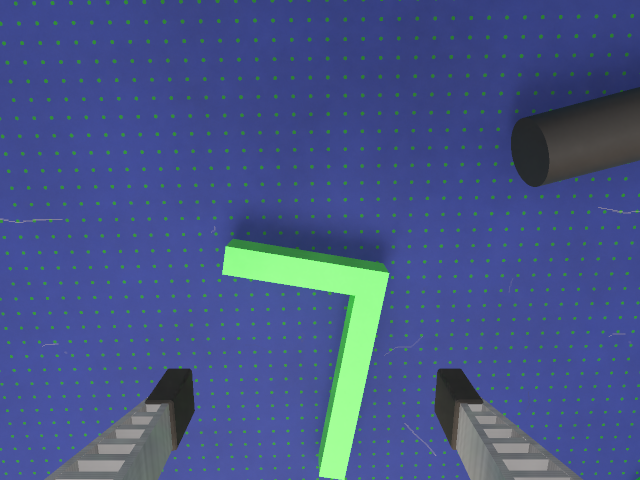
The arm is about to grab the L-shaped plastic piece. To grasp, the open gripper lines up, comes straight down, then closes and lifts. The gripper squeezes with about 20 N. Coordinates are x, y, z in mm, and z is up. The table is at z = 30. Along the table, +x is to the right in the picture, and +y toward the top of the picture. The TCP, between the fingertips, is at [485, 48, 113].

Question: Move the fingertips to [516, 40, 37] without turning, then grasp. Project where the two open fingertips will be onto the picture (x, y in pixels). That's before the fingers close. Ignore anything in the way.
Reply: [287, 326] and [448, 326]

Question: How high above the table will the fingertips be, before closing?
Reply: 7 mm

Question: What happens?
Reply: It's held firmly, and lifts cleanly.

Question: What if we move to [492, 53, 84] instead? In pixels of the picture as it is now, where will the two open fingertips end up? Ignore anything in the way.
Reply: [227, 342] and [432, 342]

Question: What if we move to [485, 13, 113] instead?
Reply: [199, 465] and [429, 464]
